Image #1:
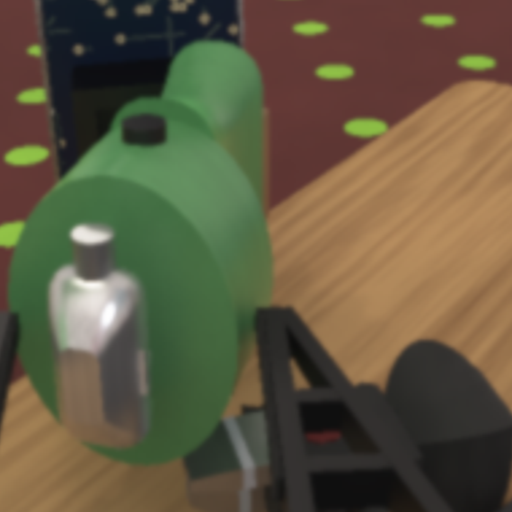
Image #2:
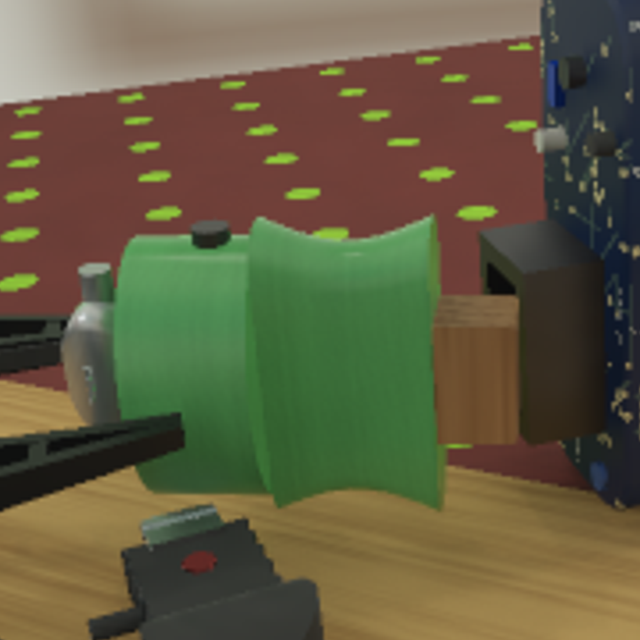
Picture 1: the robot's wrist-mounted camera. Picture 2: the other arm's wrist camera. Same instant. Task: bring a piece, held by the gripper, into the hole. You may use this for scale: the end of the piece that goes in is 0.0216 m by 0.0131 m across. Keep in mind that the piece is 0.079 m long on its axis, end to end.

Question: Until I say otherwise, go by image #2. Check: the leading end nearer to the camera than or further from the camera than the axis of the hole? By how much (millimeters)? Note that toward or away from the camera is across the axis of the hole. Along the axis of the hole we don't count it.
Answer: nearer, 16.4 mm
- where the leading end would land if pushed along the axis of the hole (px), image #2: [536, 366]
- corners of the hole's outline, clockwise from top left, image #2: [486, 259], [516, 288], [521, 416], [492, 380]

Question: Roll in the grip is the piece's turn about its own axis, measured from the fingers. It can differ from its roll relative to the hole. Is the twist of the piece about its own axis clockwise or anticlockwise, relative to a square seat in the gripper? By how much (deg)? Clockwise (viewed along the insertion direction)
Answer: 0 degrees
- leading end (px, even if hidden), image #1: [236, 157]
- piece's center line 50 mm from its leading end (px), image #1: [151, 283]
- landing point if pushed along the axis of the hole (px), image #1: [234, 151]
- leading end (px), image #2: [518, 369]
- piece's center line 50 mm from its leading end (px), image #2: [229, 368]
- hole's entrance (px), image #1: [143, 166]

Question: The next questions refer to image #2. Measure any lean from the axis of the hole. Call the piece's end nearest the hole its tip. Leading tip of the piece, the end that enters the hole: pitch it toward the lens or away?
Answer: Away
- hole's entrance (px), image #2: [503, 336]

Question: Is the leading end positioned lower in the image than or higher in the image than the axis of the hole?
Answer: lower

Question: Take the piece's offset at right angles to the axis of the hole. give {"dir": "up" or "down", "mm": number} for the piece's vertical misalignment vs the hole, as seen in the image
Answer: {"dir": "down", "mm": 6.1}
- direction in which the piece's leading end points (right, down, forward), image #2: [0.99, 0.01, -0.13]
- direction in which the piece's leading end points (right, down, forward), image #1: [0.27, -0.41, 0.87]

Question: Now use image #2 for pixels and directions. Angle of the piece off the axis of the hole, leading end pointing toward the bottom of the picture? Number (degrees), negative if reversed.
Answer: 10
